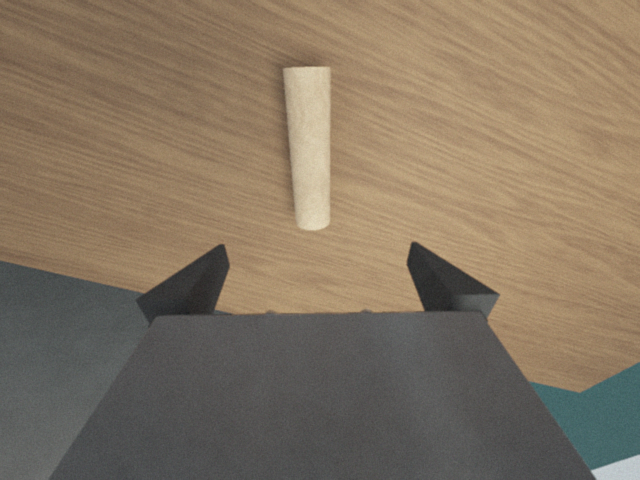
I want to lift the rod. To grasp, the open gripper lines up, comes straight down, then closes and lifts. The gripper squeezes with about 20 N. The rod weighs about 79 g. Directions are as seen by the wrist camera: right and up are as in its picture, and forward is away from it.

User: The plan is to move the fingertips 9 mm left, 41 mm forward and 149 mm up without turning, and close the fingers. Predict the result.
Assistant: The fingers miss it, and close on air.
